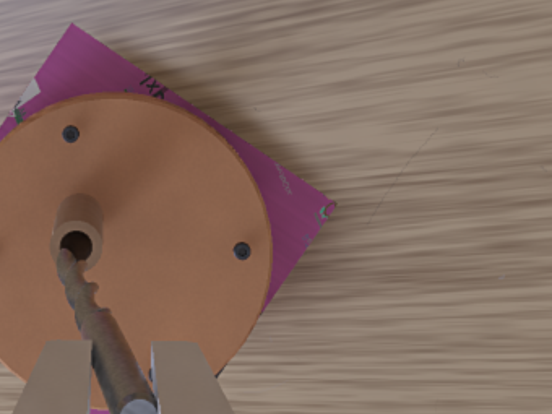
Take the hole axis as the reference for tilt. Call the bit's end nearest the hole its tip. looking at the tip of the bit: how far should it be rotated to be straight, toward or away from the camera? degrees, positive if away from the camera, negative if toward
-4°
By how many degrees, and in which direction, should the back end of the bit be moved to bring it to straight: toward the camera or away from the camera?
4°, away from the camera
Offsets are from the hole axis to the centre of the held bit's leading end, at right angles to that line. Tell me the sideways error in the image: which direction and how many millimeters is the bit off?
Left, 1 mm
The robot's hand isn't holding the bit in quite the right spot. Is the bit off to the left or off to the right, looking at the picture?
It's off to the left.
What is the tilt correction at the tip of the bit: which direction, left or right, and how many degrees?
Right, 8°
